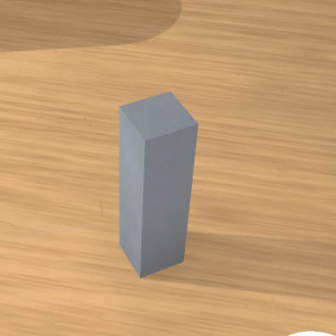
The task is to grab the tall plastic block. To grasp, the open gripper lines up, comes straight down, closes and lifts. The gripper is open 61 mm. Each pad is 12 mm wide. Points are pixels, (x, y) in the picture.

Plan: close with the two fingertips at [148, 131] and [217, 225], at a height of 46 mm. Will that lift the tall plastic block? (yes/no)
yes
